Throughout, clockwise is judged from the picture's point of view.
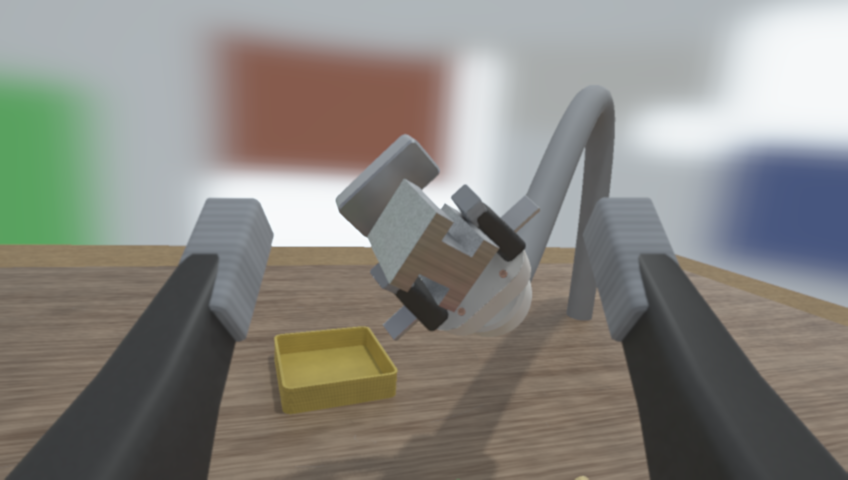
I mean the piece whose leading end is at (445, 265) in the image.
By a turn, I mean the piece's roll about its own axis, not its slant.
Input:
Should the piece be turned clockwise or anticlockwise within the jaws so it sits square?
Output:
Clockwise

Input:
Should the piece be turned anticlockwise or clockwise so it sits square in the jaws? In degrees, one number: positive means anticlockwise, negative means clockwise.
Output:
-16.0
